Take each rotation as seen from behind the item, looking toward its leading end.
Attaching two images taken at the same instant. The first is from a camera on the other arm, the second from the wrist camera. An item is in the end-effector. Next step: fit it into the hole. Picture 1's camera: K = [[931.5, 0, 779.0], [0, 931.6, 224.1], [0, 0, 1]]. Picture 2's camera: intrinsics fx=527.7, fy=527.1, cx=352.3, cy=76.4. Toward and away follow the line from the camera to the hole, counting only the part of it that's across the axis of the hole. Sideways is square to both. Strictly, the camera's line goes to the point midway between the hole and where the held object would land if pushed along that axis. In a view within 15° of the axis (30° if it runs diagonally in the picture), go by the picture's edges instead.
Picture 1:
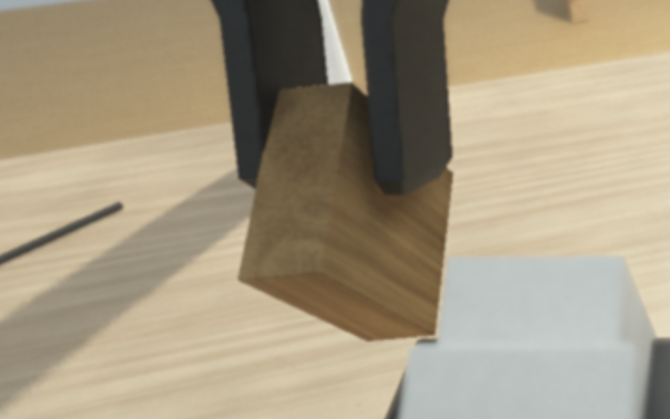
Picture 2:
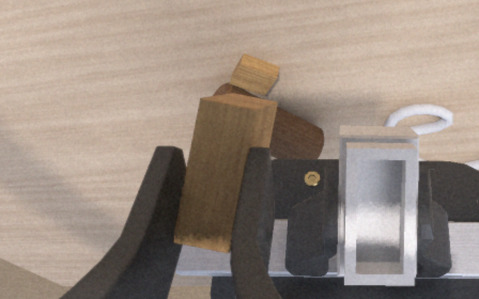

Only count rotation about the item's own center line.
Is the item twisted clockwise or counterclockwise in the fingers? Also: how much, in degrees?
clockwise, 10°
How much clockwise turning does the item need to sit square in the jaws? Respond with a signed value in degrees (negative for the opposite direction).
-10
